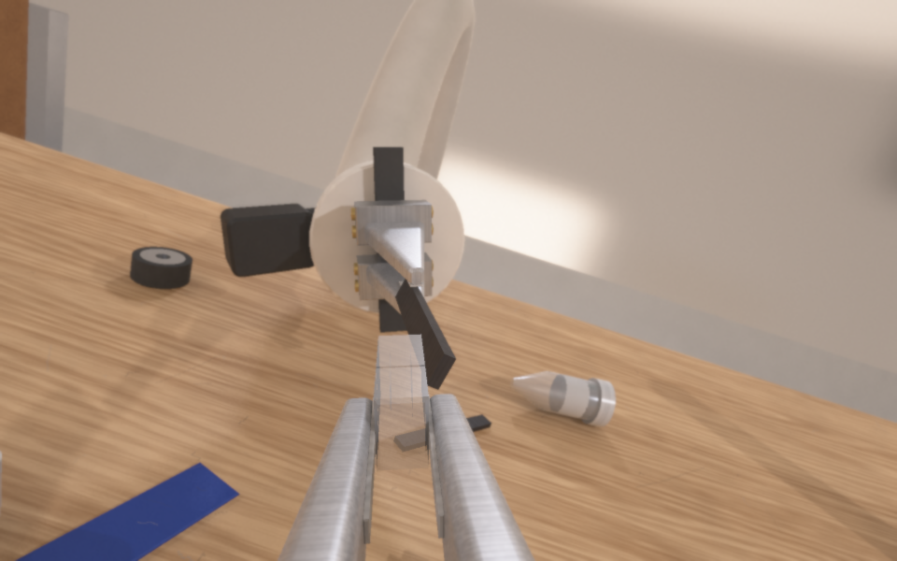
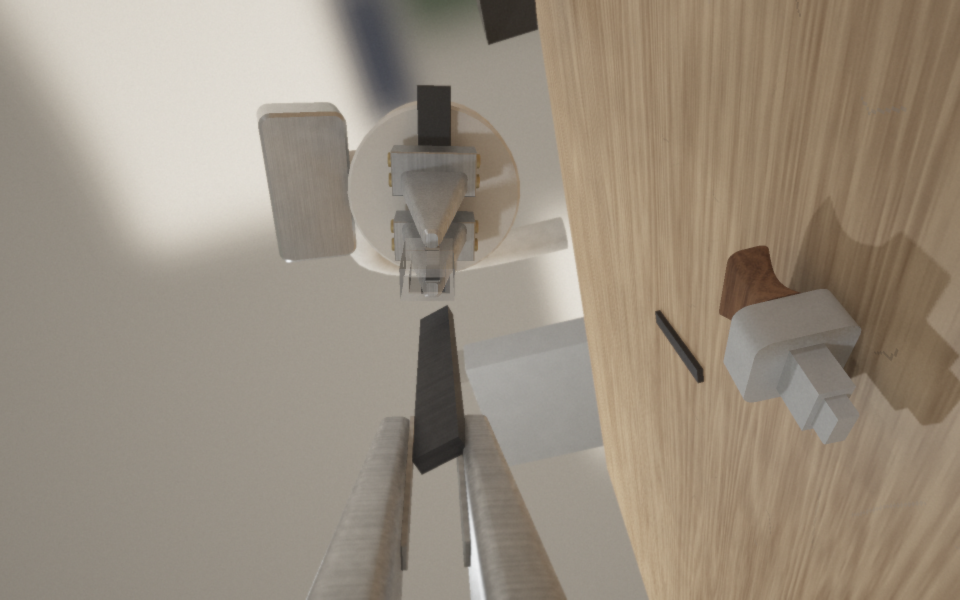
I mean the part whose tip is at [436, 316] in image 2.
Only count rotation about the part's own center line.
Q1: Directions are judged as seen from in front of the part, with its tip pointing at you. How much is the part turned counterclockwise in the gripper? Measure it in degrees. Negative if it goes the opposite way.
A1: -29
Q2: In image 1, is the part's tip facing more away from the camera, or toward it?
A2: toward
